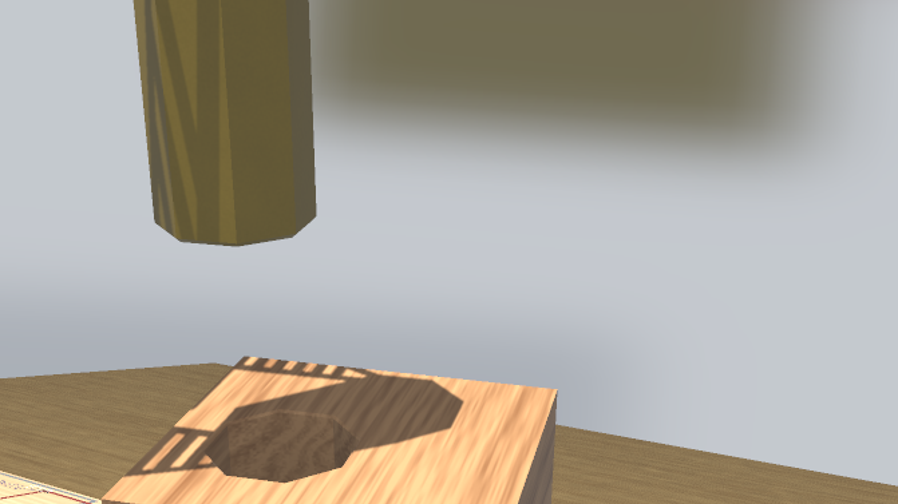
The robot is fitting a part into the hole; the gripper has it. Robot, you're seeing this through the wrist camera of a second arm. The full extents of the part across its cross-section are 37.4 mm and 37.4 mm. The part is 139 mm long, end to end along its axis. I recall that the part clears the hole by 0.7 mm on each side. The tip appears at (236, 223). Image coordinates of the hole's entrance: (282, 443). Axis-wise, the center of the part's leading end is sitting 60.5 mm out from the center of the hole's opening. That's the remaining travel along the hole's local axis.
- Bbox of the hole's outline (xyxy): [207, 411, 356, 480]
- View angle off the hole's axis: 62°
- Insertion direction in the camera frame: [-0.01, 0.91, 0.41]
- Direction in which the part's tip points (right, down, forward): [-0.01, 0.91, 0.41]
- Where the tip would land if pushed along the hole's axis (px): (250, 435)
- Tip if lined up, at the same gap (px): (270, 229)
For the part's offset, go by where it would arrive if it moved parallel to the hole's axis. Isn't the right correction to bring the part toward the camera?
Yes
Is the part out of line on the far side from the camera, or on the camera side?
On the far side from the camera, 6.1 mm.
